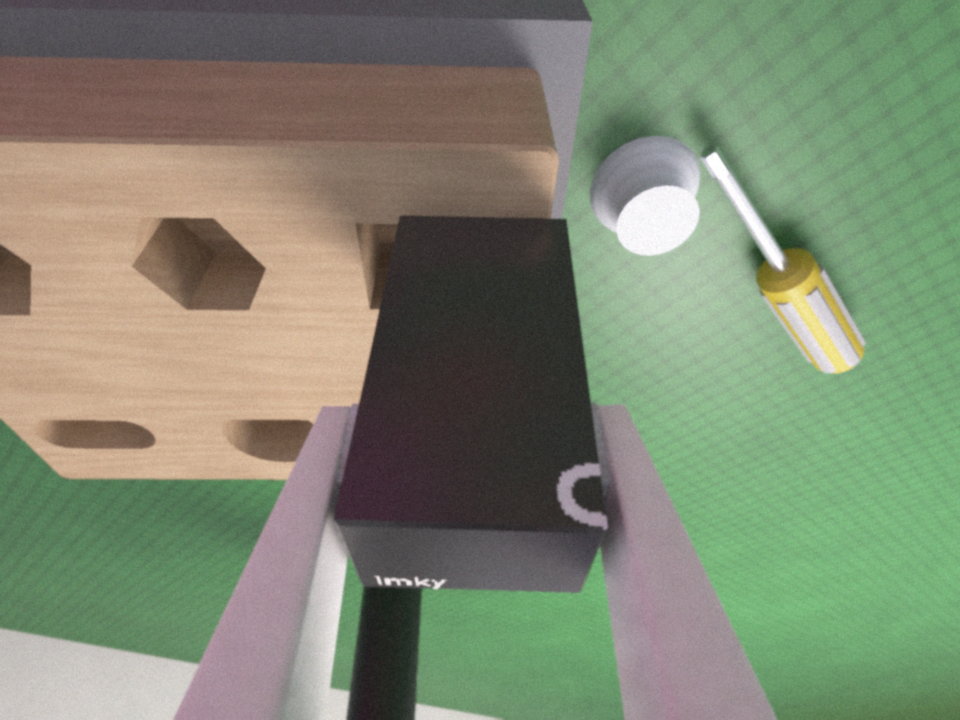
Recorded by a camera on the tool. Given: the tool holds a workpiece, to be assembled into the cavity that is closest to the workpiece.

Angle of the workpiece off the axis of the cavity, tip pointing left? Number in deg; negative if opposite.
-2.2
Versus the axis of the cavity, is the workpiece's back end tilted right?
No
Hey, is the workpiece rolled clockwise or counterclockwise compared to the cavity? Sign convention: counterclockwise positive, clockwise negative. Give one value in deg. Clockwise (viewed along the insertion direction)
+1.1
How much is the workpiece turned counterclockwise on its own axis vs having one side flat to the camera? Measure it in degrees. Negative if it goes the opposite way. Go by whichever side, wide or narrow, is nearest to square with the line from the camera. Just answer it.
+1.3
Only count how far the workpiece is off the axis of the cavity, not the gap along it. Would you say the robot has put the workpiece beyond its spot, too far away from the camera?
No
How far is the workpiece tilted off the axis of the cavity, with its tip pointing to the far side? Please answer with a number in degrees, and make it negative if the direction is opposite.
-0.7
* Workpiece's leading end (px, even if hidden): (482, 258)
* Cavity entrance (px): (443, 270)
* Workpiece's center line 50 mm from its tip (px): (475, 434)
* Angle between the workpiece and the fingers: 2.3 degrees
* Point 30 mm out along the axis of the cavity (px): (438, 361)
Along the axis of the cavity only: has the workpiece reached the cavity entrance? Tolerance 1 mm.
Yes
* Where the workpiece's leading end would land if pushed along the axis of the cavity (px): (482, 256)
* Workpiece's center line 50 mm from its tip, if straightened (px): (486, 433)
